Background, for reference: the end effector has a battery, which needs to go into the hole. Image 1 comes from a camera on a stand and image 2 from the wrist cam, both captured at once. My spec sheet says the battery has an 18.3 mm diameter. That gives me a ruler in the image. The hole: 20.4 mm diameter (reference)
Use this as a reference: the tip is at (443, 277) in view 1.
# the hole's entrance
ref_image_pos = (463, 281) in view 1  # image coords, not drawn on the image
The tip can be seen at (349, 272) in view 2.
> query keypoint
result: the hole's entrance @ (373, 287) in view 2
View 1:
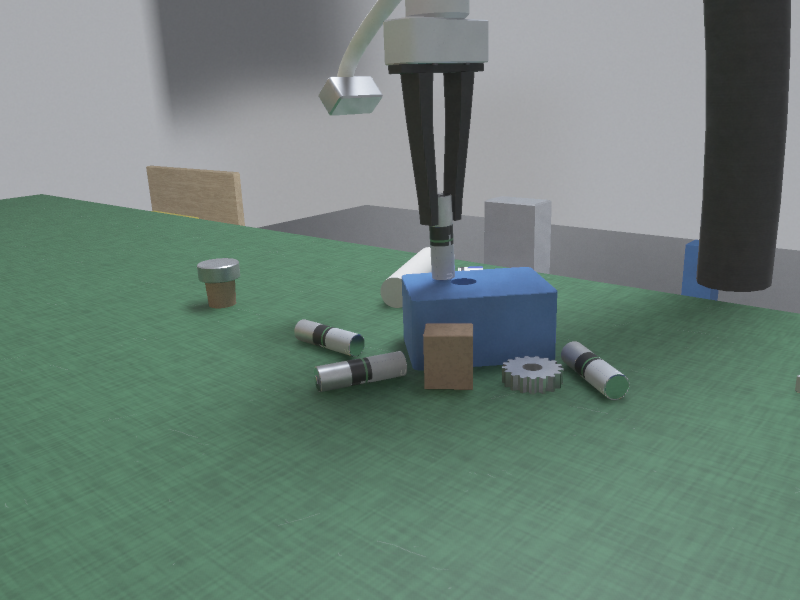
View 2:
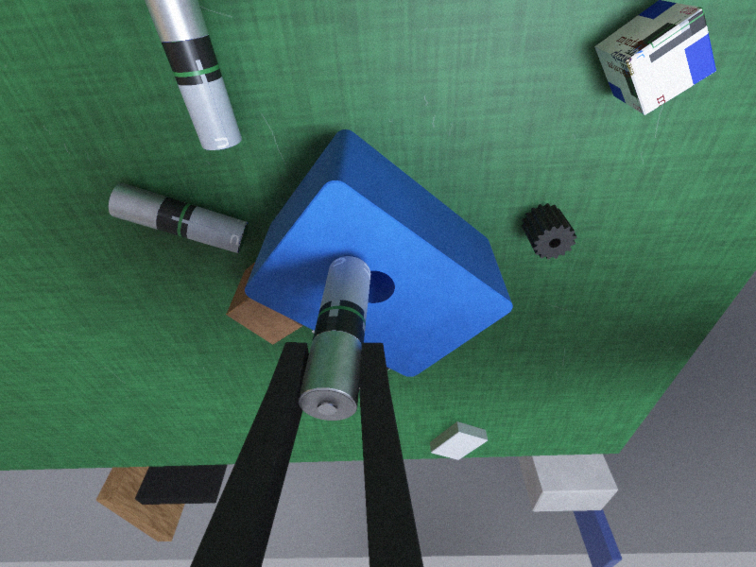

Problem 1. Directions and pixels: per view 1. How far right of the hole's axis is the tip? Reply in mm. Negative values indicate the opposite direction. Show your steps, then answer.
Tip at (443, 277), hole at (463, 281)
Gap along the axis ≈ 3.7 mm
Pushed straight in, it lands at (443, 281)
Its miss has a component of 20.0 px left
Scale that way ≈ 1.28 px/mm
Offset = 20.0 / 1.28 = 15.6 mm
=> -15.6
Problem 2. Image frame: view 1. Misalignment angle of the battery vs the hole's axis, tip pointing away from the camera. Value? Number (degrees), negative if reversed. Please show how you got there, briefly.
If it were straight, the battery would be seen about 75° from end-on
It's seen about 73° from end-on
Its rear end leans 75 - 73 = 2° closer to the camera, so its tip points farther from the camera
=> 2
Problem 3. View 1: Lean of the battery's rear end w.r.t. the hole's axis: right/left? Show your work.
Tip at (443, 277)
50 mm back along its center line: (440, 214)
If it were straight, that would be at (442, 214)
The difference has a component of 2.2 px left
At about 1.31 px/mm, that's 2.2 / 1.31 = 1.7 mm
Its rear end leans asin(1.7 / 50) = 2° that way, so its tip points right
=> left
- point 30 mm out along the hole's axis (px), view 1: (463, 244)
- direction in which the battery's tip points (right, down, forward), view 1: [0.08, 0.94, 0.32]
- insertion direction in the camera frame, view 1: [0.04, 0.95, 0.30]
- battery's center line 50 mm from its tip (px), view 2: (334, 366)
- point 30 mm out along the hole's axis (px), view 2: (371, 336)
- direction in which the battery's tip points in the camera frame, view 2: [0.05, -0.65, 0.75]
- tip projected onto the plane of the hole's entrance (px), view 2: (350, 267)
